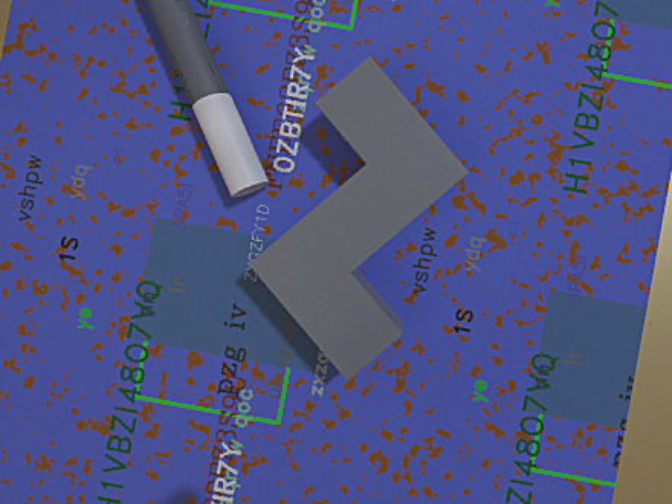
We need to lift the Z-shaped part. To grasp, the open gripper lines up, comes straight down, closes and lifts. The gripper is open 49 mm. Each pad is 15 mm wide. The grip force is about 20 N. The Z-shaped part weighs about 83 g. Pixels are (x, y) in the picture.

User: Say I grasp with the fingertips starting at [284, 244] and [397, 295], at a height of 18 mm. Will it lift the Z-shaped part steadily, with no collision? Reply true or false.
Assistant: false
